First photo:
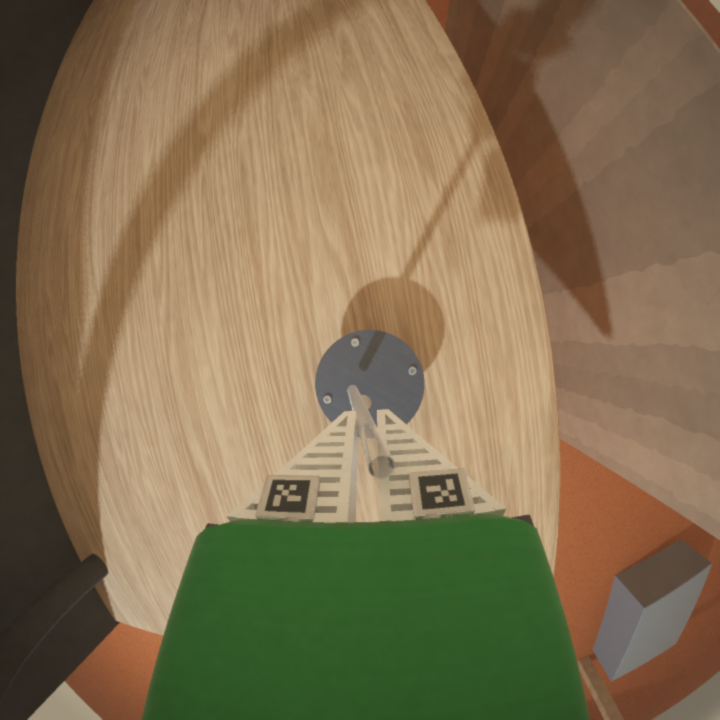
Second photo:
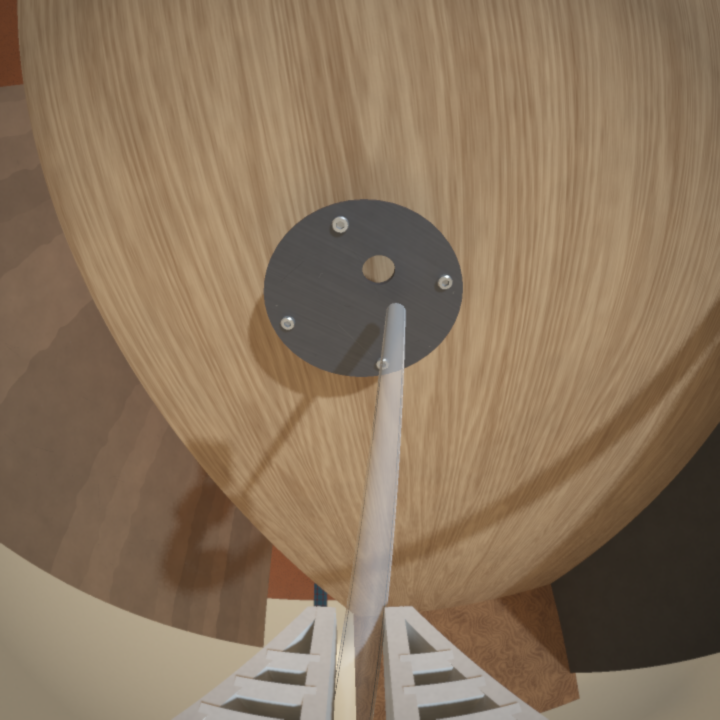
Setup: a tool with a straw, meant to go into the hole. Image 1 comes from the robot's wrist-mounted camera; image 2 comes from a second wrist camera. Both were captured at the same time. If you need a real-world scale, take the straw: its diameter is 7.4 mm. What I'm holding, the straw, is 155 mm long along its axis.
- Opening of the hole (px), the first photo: [363, 403]
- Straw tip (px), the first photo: [352, 389]
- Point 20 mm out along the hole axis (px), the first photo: [361, 408]
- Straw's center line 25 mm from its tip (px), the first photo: [354, 395]
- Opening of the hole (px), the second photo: [378, 270]
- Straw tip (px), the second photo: [396, 311]
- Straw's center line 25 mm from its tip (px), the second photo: [393, 351]
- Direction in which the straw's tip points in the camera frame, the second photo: [0.12, -0.63, 0.77]
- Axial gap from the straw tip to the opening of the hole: 11.0 mm
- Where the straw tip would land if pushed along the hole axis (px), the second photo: [392, 297]
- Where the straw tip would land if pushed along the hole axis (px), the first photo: [353, 387]
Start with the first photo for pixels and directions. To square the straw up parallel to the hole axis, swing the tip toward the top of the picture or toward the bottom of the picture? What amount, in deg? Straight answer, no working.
1 degree up
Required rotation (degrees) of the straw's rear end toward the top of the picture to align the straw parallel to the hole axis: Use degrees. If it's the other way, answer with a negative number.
-1
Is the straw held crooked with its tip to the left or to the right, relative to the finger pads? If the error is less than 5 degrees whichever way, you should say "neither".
Left
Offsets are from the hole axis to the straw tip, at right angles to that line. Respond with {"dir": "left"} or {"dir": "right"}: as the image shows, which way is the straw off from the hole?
{"dir": "left"}
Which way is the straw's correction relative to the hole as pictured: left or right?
Right
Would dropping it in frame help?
Yes
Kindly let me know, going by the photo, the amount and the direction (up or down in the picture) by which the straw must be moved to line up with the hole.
Down, 11.9 mm
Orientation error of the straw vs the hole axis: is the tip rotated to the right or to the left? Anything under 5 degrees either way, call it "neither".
Left
